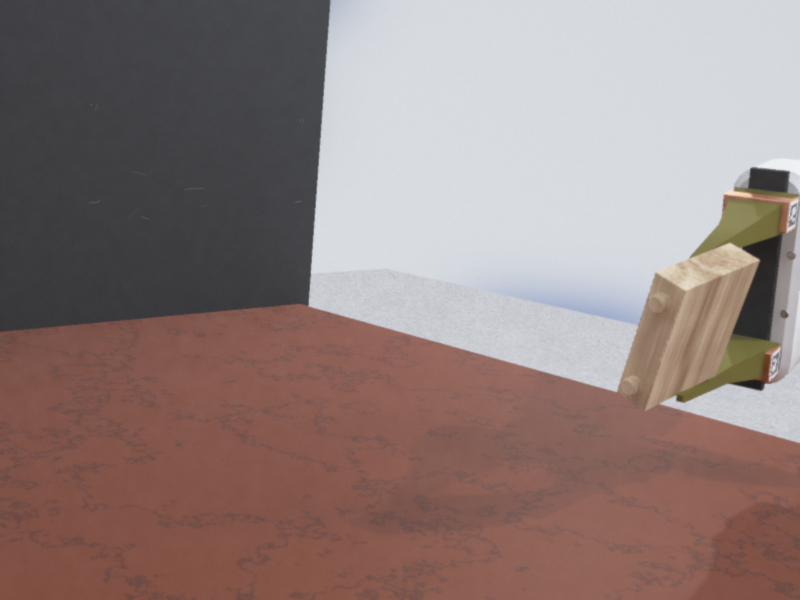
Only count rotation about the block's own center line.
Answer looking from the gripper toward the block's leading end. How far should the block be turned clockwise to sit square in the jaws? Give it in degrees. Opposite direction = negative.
17
